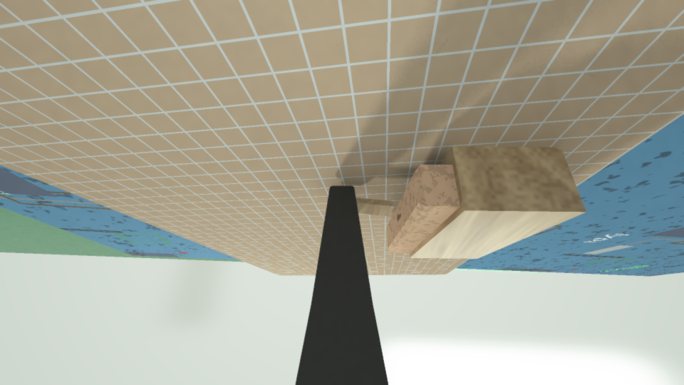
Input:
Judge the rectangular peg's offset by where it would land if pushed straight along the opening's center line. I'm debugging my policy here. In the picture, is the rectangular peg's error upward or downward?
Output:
Upward

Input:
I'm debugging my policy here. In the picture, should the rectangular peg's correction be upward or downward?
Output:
Downward

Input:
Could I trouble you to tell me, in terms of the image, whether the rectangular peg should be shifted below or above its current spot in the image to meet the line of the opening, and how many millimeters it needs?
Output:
Below, 3.3 mm

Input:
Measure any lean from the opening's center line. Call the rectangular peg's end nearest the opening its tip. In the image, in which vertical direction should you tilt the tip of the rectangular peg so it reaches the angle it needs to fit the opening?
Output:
Up
